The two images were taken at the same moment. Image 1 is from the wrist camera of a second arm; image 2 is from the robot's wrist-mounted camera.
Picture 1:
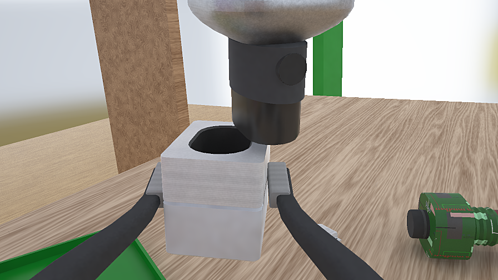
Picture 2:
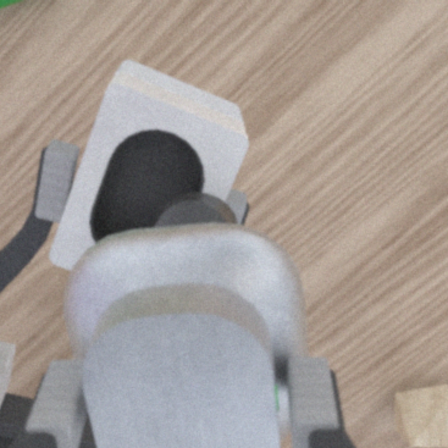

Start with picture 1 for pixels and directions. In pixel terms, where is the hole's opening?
(223, 138)
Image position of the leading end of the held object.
(264, 128)
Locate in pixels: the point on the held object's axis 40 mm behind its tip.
(265, 7)
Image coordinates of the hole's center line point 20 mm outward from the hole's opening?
(223, 84)
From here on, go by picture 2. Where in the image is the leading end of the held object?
(201, 251)
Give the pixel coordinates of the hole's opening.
(146, 201)
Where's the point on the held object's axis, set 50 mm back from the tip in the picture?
(188, 375)
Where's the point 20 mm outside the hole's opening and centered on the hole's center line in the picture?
(141, 230)
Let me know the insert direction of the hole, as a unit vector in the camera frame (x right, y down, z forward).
[-0.06, -0.42, 0.90]
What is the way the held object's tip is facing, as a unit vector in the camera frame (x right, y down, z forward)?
[-0.01, -0.50, 0.87]
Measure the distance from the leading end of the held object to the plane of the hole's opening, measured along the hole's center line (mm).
5.9 mm
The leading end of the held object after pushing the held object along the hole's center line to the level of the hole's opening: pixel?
(201, 242)
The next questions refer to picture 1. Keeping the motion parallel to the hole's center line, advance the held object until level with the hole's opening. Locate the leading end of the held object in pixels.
(263, 144)
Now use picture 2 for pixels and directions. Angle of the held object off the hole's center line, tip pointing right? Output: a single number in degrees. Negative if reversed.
3
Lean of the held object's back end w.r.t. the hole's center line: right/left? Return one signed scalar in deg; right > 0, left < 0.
-3
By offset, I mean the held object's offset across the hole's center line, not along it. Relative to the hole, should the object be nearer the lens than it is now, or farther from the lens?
Nearer
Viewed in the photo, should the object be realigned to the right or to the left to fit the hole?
Left
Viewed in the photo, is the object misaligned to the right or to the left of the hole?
Right
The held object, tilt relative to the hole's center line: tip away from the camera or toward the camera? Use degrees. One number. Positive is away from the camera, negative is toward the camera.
-5
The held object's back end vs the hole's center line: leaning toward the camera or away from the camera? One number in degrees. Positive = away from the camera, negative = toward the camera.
5
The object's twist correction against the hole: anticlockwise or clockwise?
The twist correction is clockwise.
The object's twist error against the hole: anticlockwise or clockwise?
The twist error is anticlockwise.
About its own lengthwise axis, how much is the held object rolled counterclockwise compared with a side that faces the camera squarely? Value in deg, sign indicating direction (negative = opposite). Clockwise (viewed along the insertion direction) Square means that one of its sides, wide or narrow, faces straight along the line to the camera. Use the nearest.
12
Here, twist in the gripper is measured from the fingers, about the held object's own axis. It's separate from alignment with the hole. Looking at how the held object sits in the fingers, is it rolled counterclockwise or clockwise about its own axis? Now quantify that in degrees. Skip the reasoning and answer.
Counterclockwise, 5 degrees
